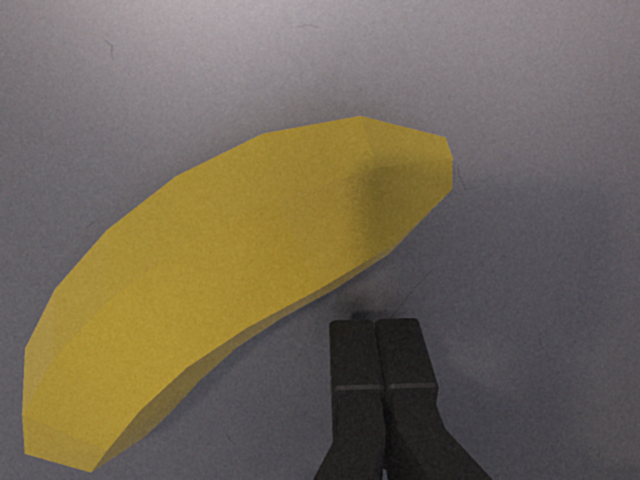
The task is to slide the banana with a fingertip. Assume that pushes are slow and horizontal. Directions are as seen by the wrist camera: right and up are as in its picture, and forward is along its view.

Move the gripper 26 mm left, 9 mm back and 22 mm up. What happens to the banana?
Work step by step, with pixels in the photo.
The push goes from (372, 360) to (244, 263).
In the photo, it goes mostly left.
The center of mass is at (190, 301).
The push's line passes above the center of mass.
Pushing left, above the center of mass, turns it counterclockwise.
Answer: It slides, and turns counterclockwise by about 30° (seen from above).

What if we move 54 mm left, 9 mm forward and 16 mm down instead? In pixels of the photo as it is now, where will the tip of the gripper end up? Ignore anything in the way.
(139, 416)
